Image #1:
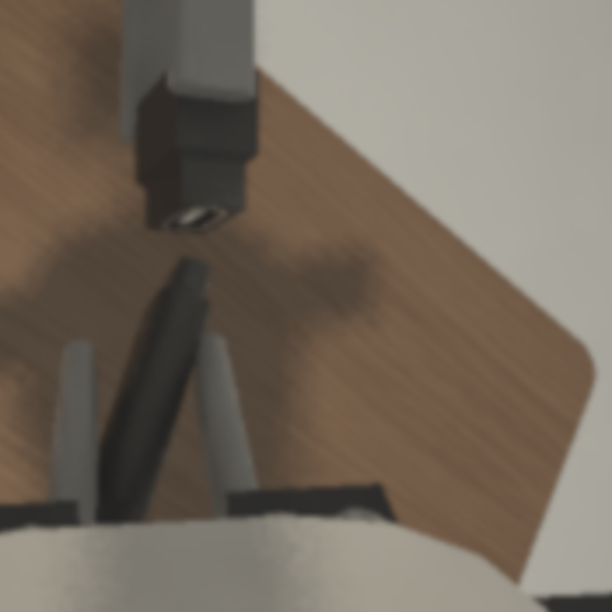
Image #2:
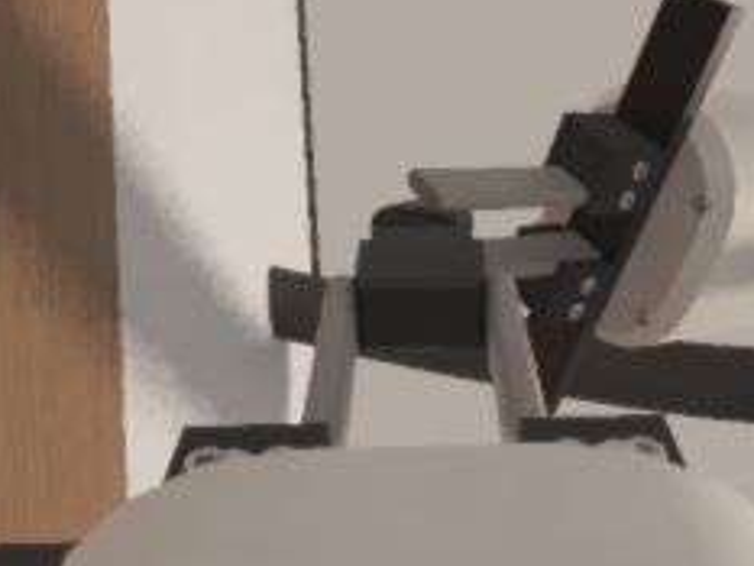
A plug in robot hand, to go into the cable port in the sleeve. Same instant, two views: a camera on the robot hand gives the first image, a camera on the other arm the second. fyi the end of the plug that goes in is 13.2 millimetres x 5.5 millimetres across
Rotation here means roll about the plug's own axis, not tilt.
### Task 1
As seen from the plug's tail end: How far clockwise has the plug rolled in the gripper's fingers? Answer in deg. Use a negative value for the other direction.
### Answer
14

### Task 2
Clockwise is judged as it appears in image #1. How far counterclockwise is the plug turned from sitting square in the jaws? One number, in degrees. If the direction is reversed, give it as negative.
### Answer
-14

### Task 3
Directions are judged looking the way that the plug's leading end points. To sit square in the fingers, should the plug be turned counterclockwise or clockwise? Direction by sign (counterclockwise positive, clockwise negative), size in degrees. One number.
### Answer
14

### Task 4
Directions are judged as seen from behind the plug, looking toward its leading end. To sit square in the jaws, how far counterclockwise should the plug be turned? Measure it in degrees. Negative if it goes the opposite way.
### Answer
14
